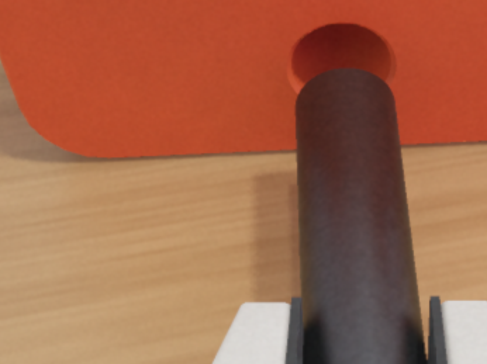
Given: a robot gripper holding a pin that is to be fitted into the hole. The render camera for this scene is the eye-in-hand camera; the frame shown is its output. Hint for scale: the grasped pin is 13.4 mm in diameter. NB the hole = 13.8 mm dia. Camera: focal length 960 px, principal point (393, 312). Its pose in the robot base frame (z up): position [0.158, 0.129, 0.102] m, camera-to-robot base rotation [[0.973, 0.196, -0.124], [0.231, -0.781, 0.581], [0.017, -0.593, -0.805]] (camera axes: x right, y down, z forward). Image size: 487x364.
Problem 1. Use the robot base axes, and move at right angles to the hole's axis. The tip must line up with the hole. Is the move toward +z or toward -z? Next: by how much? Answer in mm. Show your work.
Move to the right ≈ -0.1 mm, along [0.95, 0.31, 0.04]
Move further from the camera ≈ -1.0 mm, along [0.04, 0.01, -1.00]
z: -0.1 × 0.04 + -1.0 × -1.0 = 1.0 mm
Answer: 1.0 mm +z

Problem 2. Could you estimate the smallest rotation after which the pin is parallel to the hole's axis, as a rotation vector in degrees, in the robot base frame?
[0, 0, 0]

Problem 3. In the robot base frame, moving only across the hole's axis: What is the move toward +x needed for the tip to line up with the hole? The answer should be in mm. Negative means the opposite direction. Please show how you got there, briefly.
Move to the right ≈ -0.1 mm, along [0.95, 0.31, 0.04]
Move further from the camera ≈ -1.0 mm, along [0.04, 0.01, -1.00]
x: -0.1 × 0.95 + -1.0 × 0.04 = -0.1 mm
Answer: -0.1

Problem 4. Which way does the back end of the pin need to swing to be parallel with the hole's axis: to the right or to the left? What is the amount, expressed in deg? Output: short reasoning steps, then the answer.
Tip at (345, 108)
30 mm back along its center line: (358, 284)
If it were straight, that would be at (359, 284)
The difference has a component of 0.5 px to the left
At about 8.72 px/mm, that's 0.5 / 8.72 = 0.1 mm
Its back end leans asin(0.1 / 30) = 0° that way
Answer: 0 deg

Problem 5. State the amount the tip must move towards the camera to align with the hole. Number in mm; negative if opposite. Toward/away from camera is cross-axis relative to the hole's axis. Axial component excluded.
1.0

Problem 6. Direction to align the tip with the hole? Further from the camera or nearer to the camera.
Nearer

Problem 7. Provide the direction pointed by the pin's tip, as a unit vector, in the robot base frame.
[-0.31, 0.95, 0.00]
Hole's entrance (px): (341, 68)
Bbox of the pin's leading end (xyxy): [295, 68, 395, 144]
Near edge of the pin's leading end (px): (342, 68)
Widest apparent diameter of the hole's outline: 100 px
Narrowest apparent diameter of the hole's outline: 80 px
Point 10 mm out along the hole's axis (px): (345, 117)
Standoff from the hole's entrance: 7.0 mm
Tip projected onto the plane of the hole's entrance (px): (342, 73)
